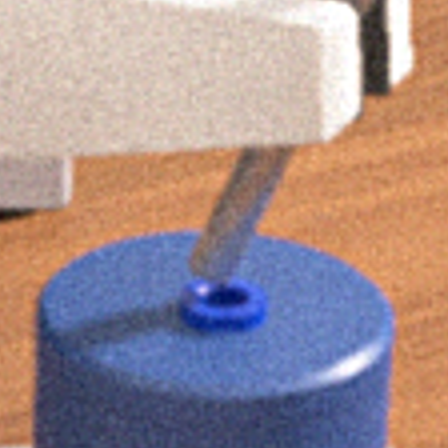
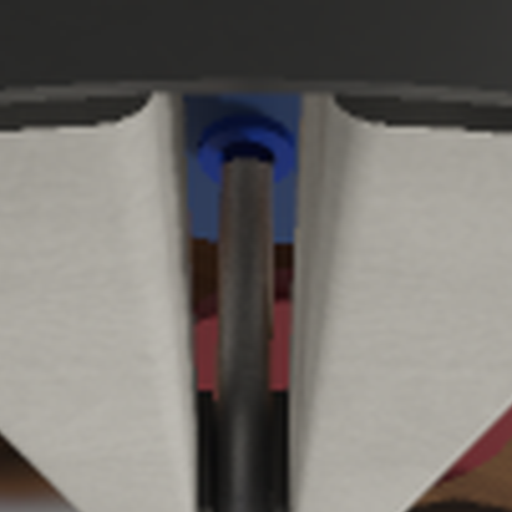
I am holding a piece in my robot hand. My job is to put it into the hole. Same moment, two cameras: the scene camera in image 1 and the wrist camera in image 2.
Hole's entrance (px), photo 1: (223, 296)
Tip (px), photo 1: (210, 268)
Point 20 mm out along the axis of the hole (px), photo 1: (229, 149)
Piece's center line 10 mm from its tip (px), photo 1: (240, 208)
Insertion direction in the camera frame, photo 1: [-0.04, 0.88, 0.47]
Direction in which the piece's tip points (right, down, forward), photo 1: [-0.37, 0.72, 0.58]
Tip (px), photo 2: (247, 169)
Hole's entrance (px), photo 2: (246, 159)
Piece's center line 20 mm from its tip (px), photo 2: (244, 337)
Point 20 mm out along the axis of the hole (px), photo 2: (246, 294)
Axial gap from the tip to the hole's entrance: 0.3 cm
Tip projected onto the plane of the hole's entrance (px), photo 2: (247, 148)
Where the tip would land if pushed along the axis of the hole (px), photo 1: (209, 293)
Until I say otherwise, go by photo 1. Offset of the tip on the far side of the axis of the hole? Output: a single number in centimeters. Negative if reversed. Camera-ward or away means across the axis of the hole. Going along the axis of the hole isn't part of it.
+0.1
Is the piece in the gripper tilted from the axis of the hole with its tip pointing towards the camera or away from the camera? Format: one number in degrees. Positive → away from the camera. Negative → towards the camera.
+10
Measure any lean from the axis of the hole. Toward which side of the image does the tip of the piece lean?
Left
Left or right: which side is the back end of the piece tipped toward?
Right
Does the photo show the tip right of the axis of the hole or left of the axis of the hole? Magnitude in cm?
0.2 cm left
